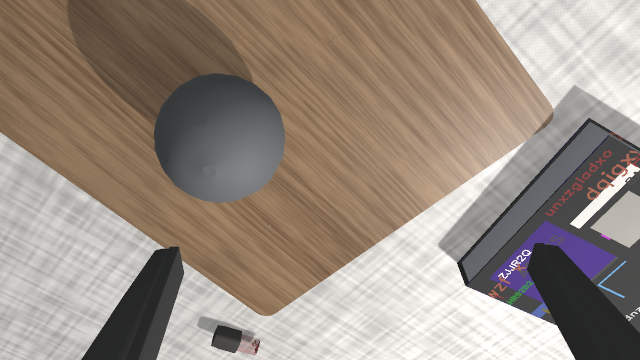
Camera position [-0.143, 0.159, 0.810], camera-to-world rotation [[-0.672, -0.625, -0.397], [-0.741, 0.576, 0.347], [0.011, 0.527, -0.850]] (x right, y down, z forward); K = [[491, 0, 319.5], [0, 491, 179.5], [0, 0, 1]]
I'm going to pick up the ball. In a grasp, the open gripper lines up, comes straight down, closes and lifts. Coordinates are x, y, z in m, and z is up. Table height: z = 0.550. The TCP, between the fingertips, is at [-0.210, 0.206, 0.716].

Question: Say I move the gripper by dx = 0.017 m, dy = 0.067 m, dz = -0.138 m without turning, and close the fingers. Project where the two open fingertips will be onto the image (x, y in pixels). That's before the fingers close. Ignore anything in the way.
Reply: [134, 131] and [301, 130]

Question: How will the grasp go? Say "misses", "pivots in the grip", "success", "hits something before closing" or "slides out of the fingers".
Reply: success
